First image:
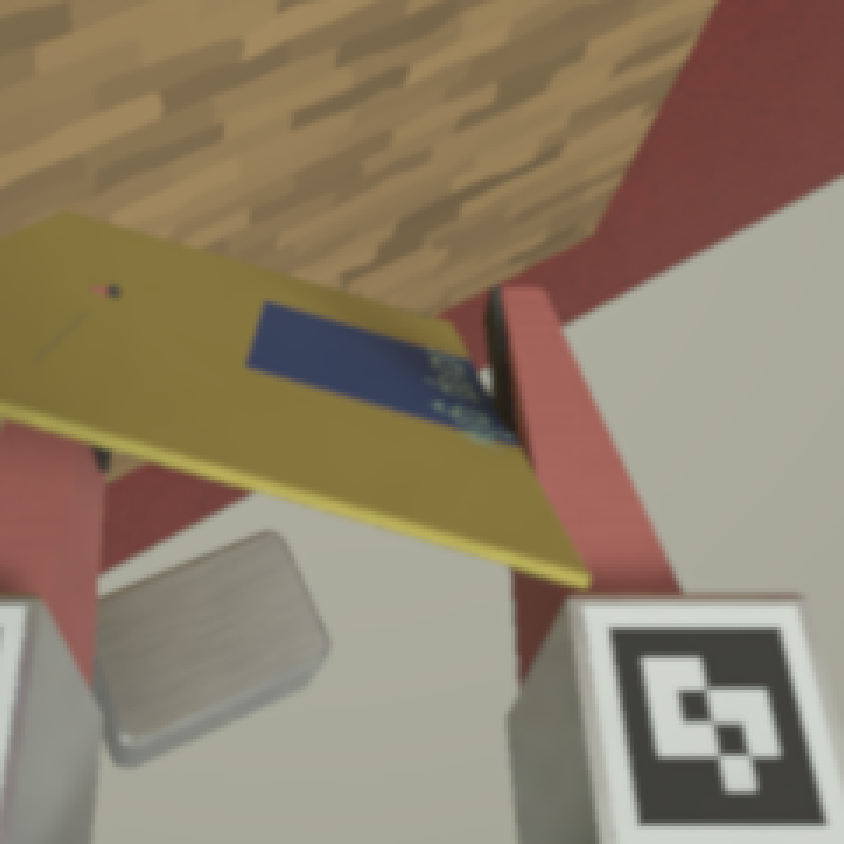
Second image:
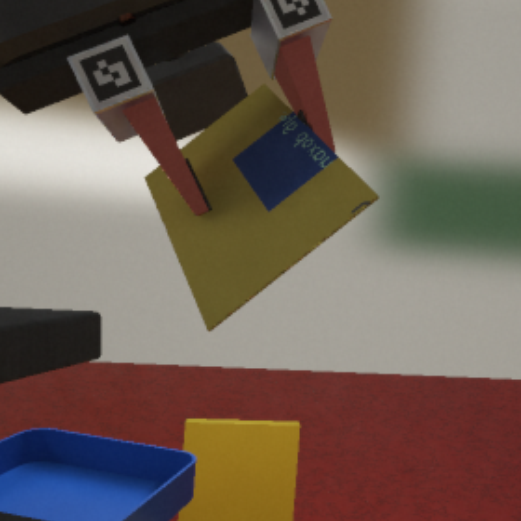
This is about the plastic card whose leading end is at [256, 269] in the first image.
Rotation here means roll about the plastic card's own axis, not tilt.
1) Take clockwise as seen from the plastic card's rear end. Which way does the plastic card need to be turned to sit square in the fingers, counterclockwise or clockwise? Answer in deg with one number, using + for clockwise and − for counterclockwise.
-16
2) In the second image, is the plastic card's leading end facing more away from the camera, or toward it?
toward
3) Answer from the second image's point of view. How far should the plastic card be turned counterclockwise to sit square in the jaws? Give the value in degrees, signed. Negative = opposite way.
-16
